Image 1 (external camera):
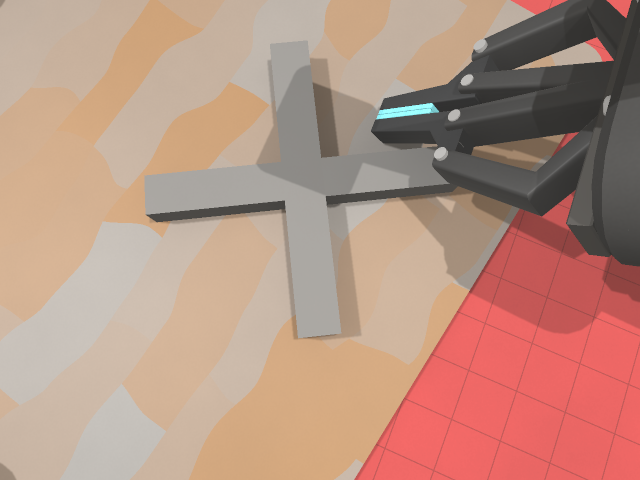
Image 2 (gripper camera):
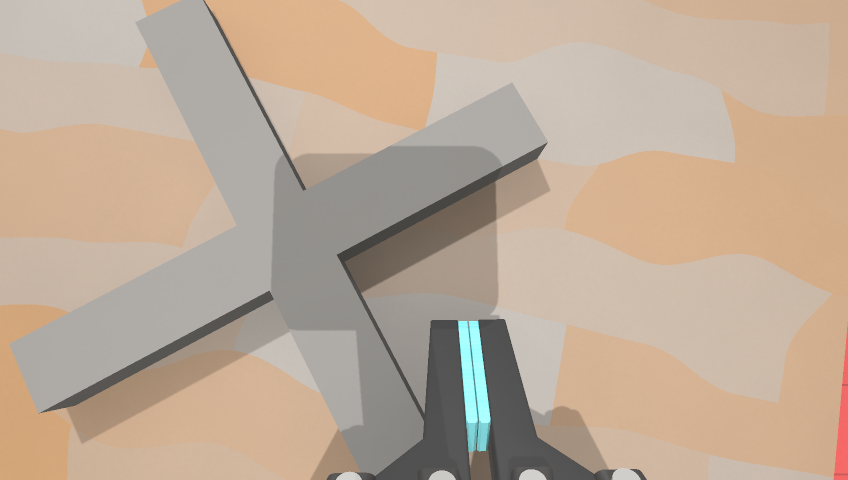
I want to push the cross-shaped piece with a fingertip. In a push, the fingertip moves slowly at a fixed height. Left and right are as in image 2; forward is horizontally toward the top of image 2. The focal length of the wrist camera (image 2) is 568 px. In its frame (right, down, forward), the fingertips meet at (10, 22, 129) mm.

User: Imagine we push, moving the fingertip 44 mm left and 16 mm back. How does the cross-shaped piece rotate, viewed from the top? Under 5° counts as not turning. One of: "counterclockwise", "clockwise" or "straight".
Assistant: clockwise

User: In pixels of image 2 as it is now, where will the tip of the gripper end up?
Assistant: (271, 408)

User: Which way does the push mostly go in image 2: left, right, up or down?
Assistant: left

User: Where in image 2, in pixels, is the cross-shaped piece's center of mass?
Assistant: (293, 244)

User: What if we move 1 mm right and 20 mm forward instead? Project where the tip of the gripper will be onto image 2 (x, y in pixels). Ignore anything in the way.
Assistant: (471, 248)

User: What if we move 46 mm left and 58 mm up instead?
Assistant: (140, 337)

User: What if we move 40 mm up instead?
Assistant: (486, 336)

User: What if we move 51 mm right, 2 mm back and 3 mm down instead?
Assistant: (685, 343)
